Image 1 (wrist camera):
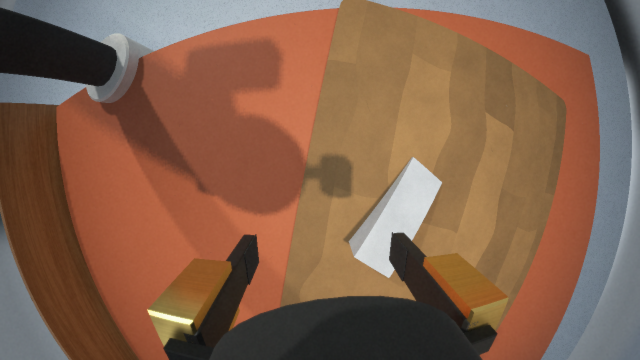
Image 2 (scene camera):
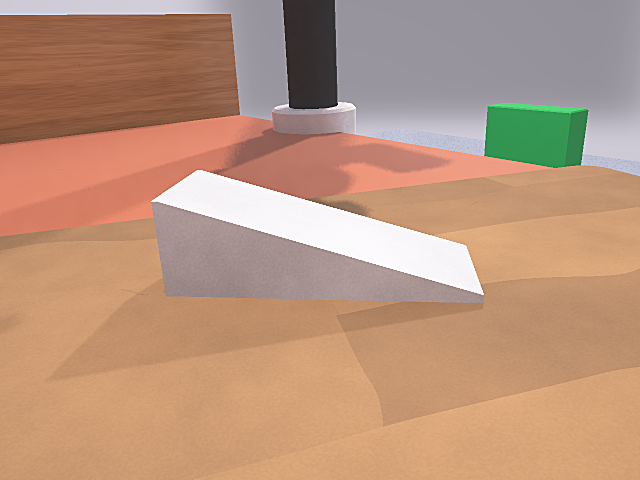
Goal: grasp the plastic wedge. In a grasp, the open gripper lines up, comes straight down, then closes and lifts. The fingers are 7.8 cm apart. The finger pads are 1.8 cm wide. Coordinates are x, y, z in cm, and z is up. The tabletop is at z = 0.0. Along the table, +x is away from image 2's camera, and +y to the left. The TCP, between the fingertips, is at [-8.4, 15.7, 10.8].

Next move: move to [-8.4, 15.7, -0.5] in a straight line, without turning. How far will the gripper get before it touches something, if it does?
About 10.9 cm
